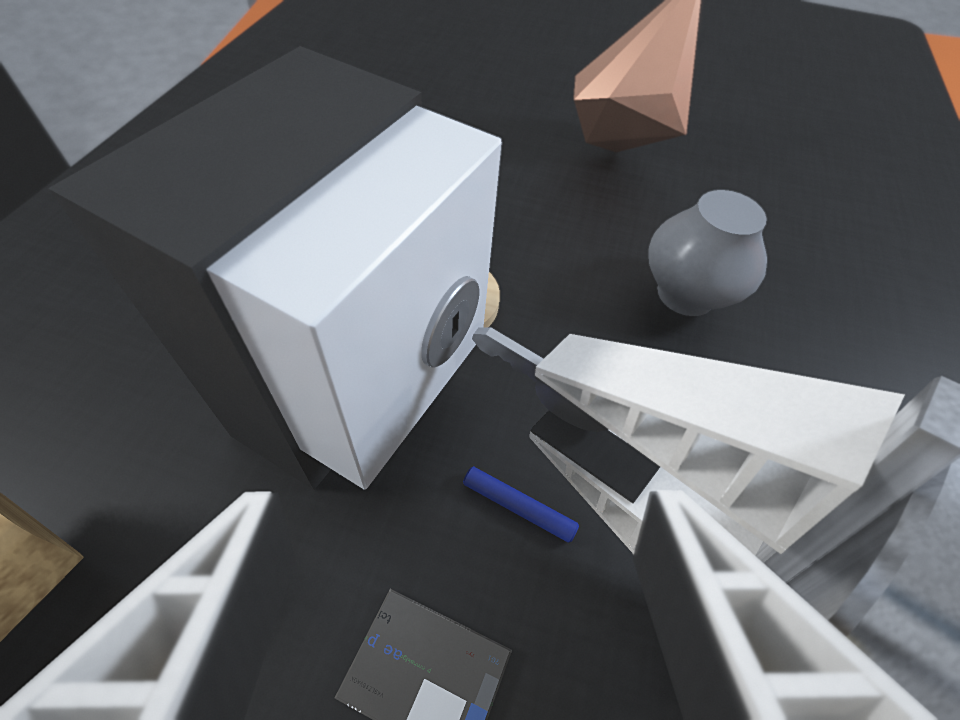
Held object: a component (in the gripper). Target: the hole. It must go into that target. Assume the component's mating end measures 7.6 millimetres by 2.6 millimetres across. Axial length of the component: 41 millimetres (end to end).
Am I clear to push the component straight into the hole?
No. Tilt the component's tail end 4° up in the image and 7° closer to the camera, pivoting on its tip. Move the component 2.2 mm closer to the camera. Then push it straight in.
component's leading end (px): (475, 333)
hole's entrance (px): (455, 324)
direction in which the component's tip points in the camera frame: [-0.85, -0.51, 0.13]
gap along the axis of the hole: 5.1 mm
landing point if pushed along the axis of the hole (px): (458, 324)
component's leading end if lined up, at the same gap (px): (472, 333)
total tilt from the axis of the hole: 8°
